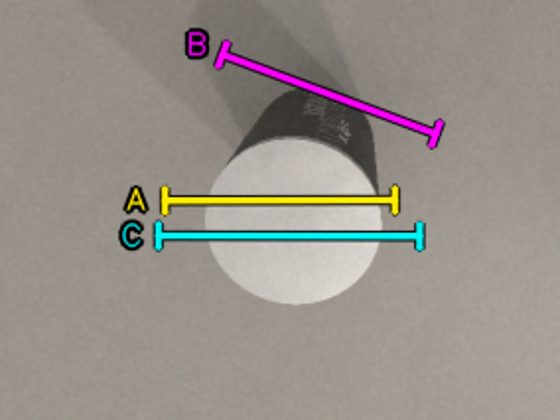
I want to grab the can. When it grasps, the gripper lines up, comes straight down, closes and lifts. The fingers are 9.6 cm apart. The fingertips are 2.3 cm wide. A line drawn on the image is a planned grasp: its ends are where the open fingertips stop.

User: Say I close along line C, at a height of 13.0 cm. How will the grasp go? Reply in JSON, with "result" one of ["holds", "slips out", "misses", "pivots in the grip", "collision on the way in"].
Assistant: {"result": "misses"}
